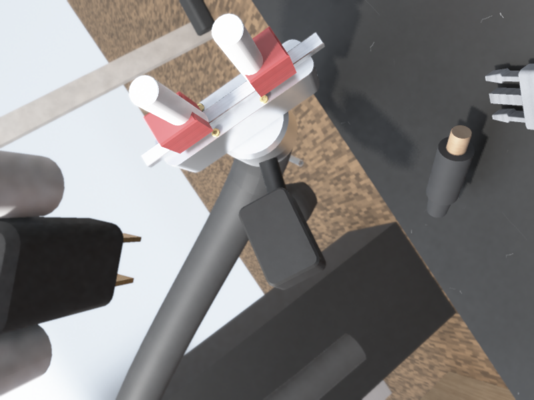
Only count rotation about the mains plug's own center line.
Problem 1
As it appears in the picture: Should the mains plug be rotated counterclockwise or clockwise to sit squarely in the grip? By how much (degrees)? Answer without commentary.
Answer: counterclockwise, 5 degrees
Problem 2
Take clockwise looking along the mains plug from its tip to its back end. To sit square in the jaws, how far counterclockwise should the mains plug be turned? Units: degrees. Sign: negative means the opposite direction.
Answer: -5
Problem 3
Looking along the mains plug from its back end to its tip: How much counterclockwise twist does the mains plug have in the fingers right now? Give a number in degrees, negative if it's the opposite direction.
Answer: -5
